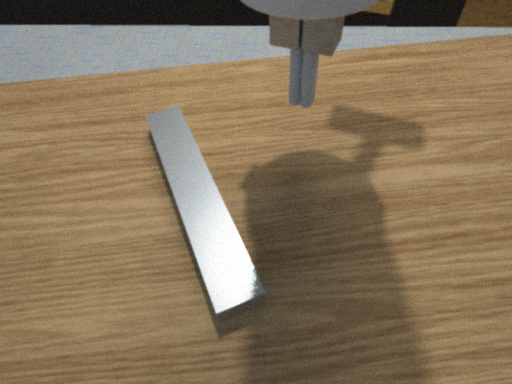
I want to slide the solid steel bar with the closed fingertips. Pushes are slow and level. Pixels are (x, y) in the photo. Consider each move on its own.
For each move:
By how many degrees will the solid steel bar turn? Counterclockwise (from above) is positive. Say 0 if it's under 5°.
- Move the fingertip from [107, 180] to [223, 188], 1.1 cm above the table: -20
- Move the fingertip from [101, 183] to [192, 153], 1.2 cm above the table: -20
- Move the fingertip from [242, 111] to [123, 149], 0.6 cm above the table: 31
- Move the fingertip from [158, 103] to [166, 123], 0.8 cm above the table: 0
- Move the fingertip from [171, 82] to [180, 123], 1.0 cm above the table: 0
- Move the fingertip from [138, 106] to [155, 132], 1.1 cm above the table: 0
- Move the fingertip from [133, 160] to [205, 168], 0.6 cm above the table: -24
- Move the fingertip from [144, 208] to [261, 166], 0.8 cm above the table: -38
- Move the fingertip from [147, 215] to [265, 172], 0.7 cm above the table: 41
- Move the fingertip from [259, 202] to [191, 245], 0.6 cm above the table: -23
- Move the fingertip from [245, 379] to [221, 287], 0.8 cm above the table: 0
